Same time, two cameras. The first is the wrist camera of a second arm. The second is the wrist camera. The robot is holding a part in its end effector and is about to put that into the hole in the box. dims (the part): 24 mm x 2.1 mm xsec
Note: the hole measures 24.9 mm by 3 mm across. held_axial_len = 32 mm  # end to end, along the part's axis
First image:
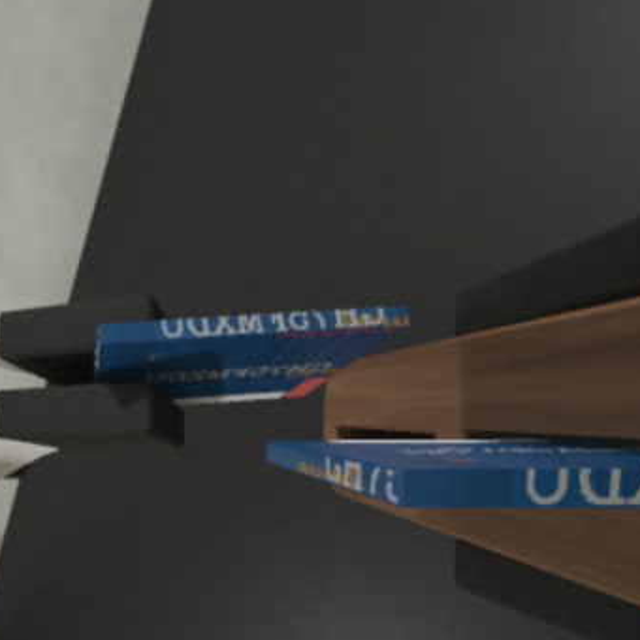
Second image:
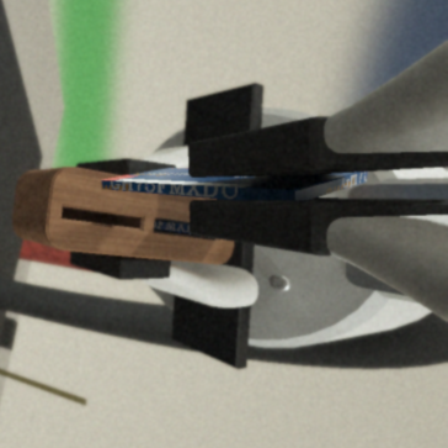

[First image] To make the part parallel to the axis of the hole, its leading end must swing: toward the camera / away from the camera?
toward
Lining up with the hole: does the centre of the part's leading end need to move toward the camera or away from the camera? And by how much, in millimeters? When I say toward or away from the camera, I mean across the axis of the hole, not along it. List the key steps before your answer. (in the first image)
The first image: leading end at (346, 359), hole at (373, 440)
The second image: leading end at (137, 177), hole at (105, 218)
Let g be the gap along the axis, d the offset away from the first image's camera, and s the offset downward in the first image
s ≈ -10.6 mm
In the first image it looks 3.0 mm out along the axis: 0.89 g + 0.45 d + 0.03 s = 3.0
In the second image it looks 6.2 mm out along the axis: 0.68 g - 0.73 d - 0.03 s = 6.2
Solving: g = 5.3 mm, d = -3.1 mm
=> away, 3.1 mm
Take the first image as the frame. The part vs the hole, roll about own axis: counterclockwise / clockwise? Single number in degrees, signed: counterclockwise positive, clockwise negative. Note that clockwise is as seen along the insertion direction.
16
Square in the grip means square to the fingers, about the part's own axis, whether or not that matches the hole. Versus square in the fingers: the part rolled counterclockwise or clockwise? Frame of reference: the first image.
counterclockwise
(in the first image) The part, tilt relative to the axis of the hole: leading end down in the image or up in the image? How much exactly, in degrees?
up, 3°
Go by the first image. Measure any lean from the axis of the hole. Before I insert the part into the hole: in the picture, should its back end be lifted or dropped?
Lifted
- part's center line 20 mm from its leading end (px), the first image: (190, 369)
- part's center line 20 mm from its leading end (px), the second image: (237, 181)
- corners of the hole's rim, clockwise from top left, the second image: (64, 206), (143, 217), (142, 229), (62, 218)
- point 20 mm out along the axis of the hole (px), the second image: (183, 226)
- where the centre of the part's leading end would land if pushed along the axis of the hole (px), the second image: (119, 178)
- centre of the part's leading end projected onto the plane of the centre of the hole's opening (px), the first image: (389, 358)
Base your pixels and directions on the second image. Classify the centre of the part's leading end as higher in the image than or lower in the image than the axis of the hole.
higher
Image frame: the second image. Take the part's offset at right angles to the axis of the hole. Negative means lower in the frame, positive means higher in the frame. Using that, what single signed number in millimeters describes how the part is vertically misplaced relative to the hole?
+10.1 mm
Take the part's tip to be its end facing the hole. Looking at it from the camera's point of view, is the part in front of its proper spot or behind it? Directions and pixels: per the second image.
behind
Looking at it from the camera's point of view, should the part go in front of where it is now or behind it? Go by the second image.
front
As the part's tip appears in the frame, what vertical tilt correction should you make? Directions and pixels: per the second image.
Tip tilted down
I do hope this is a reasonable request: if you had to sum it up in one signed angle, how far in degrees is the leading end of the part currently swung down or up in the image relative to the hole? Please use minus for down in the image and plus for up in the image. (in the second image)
+4°
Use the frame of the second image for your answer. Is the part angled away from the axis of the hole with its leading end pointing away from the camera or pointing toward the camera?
toward
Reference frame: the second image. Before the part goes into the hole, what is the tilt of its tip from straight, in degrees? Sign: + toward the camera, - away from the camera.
+6°
